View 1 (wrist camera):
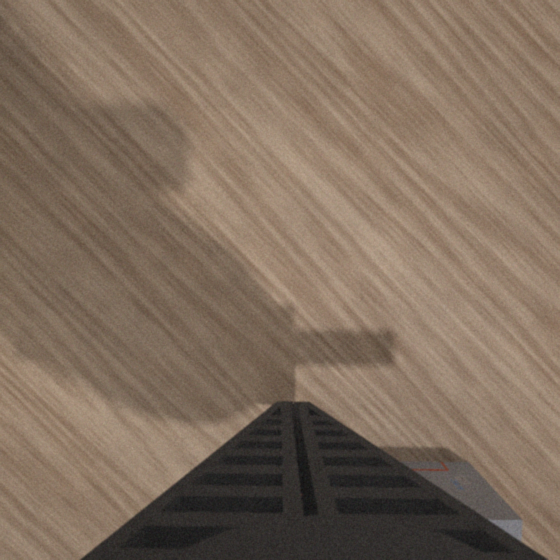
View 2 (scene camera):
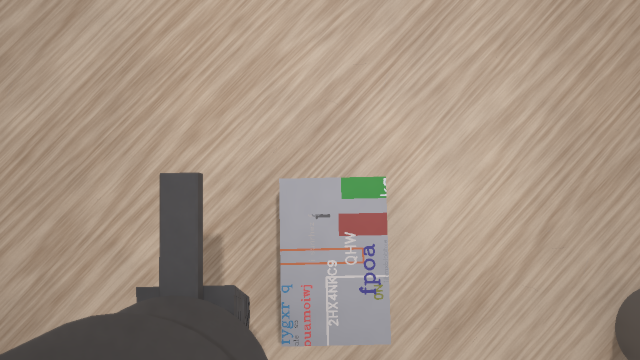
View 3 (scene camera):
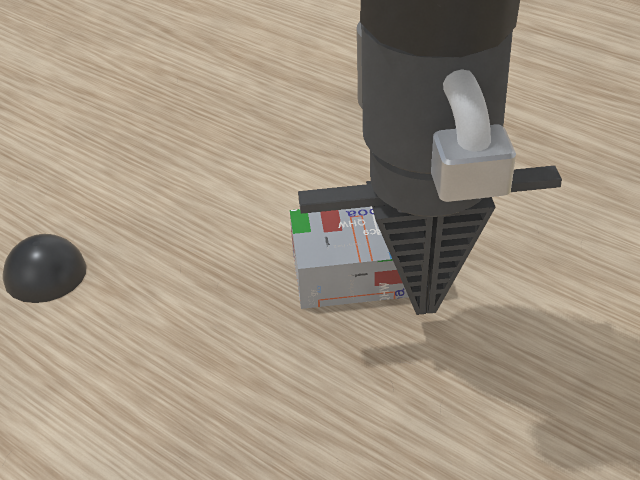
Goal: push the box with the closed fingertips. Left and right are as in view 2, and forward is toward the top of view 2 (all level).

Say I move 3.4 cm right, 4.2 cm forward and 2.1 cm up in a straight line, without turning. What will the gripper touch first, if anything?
The box
